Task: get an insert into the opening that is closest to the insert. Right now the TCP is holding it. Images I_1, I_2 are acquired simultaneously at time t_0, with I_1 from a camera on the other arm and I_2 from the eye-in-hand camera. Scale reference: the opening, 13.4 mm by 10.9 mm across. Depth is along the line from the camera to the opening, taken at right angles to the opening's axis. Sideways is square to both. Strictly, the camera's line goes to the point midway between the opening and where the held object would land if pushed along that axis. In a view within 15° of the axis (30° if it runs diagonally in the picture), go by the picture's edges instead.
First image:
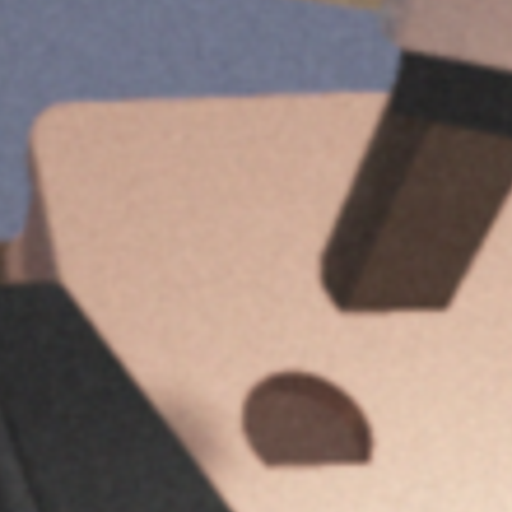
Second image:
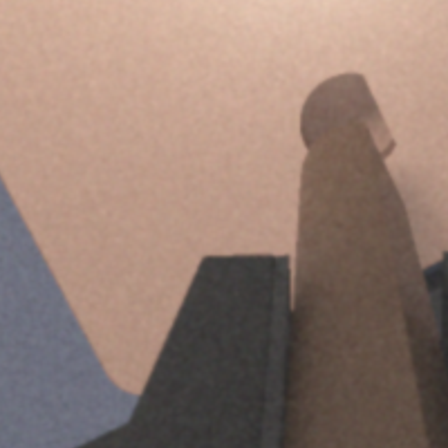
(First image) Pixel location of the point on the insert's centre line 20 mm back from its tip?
(447, 149)
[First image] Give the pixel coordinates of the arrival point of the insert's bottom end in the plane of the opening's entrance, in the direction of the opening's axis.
(312, 428)
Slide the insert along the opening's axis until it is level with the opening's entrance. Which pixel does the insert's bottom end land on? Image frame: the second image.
(348, 119)
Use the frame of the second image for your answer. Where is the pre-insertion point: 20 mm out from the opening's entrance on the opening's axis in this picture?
(356, 164)
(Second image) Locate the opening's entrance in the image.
(350, 123)
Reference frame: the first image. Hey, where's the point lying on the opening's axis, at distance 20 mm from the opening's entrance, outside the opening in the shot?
(356, 324)
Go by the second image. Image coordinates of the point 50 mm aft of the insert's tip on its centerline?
(387, 420)
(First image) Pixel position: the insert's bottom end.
(382, 282)
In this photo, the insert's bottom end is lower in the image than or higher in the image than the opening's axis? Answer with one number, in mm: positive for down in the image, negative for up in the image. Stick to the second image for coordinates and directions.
-0.5
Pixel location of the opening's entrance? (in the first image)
(306, 428)
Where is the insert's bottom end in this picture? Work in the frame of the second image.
(356, 177)
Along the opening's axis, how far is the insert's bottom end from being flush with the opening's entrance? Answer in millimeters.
27.1 mm
